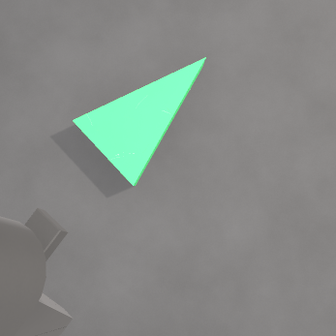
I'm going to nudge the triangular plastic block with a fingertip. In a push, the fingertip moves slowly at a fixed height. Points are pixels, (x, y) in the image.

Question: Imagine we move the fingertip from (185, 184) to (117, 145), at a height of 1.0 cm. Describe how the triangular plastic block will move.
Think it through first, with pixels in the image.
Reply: In the image, it goes mostly left.
The center of mass is at (138, 123).
The push's line passes below the center of mass.
Pushing left, below the center of mass, turns it clockwise.
Answer: It slides, and turns clockwise by about 45° (seen from above).
